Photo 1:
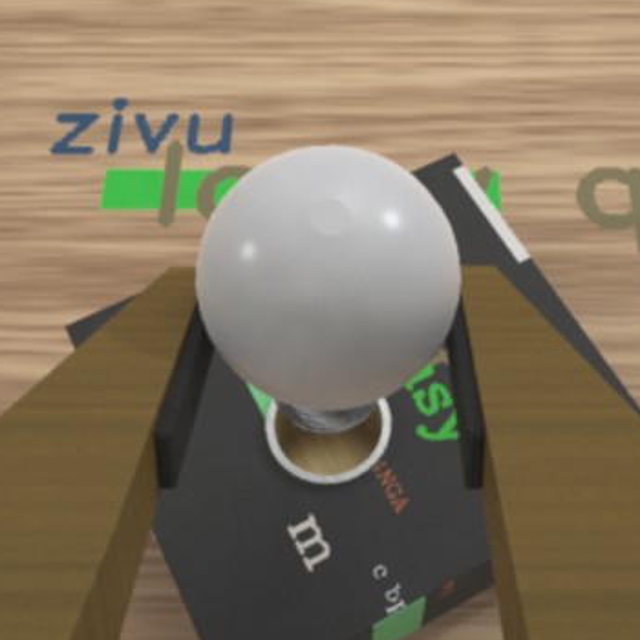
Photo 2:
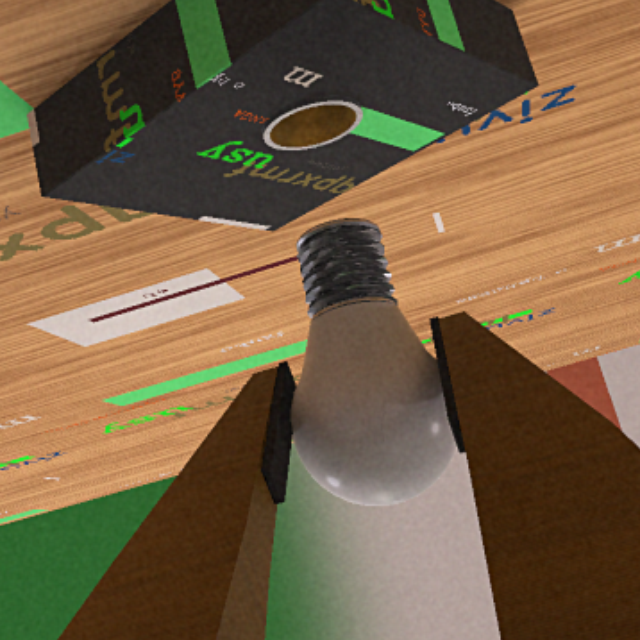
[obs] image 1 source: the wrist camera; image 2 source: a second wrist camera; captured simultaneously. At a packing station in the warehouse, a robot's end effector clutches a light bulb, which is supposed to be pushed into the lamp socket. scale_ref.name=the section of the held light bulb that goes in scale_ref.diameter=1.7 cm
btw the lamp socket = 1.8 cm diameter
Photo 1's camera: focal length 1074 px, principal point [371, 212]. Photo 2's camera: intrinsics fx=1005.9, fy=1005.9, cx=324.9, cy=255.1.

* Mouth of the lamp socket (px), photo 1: [328, 422]
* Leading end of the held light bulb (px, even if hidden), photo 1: [326, 379]
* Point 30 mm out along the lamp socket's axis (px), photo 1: [321, 340]
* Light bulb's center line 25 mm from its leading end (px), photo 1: [328, 313]
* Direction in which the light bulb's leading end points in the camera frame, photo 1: [-0.04, 0.46, 0.88]
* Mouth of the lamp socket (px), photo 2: [313, 126]
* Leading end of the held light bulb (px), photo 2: [337, 236]
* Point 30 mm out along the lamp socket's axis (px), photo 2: [350, 264]
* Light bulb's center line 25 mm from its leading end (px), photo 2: [363, 360]
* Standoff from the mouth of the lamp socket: 25 mm
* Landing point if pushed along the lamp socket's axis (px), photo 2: [306, 121]
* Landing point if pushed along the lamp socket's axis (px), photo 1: [331, 443]
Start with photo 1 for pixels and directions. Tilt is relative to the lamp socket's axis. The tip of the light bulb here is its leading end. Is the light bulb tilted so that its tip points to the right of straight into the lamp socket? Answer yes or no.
no
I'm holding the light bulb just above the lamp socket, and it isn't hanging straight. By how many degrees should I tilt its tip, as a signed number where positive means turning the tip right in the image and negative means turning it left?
2°
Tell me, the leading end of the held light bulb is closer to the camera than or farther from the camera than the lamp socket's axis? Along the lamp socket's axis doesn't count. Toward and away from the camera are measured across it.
Closer
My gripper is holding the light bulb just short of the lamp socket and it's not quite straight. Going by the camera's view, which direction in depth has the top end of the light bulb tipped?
Toward the camera
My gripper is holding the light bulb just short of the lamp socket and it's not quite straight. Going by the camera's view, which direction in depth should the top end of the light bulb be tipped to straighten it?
Away from the camera
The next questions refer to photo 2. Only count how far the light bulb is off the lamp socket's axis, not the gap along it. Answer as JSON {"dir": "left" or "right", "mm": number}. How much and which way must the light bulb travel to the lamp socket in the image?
{"dir": "right", "mm": 1}
